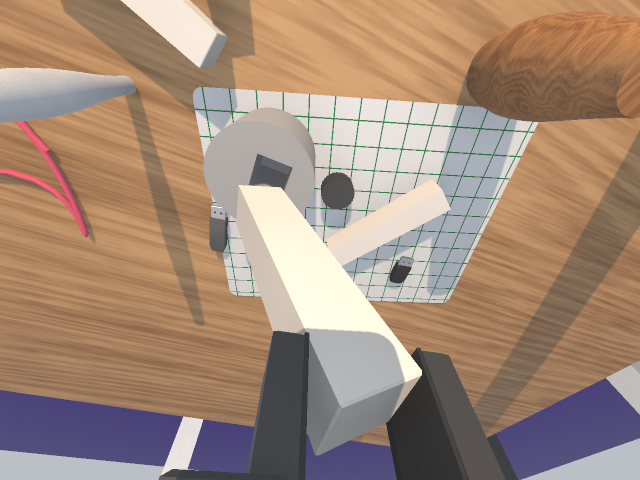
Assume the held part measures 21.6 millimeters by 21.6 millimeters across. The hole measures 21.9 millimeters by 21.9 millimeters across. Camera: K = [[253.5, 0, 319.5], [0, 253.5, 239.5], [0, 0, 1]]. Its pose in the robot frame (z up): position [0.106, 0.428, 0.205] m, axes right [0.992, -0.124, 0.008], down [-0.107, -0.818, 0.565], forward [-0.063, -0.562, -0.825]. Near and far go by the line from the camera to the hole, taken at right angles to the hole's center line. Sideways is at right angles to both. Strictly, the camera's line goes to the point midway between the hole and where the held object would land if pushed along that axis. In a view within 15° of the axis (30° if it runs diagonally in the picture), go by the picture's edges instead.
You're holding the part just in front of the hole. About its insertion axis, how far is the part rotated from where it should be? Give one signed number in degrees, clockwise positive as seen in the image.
-9.4°
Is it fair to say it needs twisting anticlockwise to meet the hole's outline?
No
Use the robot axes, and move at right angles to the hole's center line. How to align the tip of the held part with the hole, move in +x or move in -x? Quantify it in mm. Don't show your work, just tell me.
+x, 3 mm
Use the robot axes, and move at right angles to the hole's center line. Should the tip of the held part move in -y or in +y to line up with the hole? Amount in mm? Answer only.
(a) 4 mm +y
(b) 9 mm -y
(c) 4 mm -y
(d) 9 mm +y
a
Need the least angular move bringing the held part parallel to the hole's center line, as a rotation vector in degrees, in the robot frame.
[-5, -23, 0]
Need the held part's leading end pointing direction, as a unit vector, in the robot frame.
[-0.40, 0.08, -0.92]
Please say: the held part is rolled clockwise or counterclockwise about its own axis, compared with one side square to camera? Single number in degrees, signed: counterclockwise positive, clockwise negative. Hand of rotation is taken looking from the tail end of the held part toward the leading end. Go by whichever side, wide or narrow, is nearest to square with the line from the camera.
-30.3
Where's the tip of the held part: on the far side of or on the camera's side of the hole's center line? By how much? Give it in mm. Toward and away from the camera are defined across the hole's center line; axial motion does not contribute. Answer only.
Far side, 5 mm
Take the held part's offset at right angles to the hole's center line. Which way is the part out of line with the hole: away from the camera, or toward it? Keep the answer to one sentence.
It is out of line away from the camera.
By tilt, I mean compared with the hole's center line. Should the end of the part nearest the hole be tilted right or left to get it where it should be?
right
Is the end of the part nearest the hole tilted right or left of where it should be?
left
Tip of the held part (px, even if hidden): (258, 205)
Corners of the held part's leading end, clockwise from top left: (239, 185), (279, 187), (274, 221), (237, 222)
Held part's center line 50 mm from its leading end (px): (288, 261)
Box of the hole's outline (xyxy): [248, 153, 292, 198]
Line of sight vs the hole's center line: 22.8 degrees
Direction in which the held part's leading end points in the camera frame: [-0.41, -0.54, 0.74]
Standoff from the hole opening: 29 mm
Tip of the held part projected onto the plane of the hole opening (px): (267, 183)
